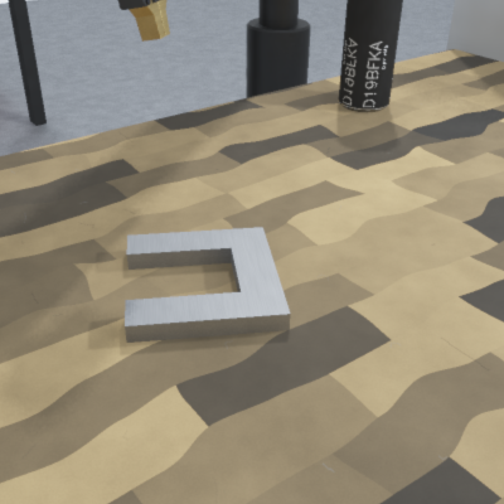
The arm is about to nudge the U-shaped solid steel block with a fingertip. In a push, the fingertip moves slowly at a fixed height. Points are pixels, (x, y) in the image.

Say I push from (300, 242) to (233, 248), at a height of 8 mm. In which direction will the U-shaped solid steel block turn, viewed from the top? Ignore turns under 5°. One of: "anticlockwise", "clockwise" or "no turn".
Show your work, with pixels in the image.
In the image, it goes mostly left.
The center of mass is at (213, 278).
The push's line passes above the center of mass.
Pushing left, above the center of mass, turns it counterclockwise.
Answer: anticlockwise
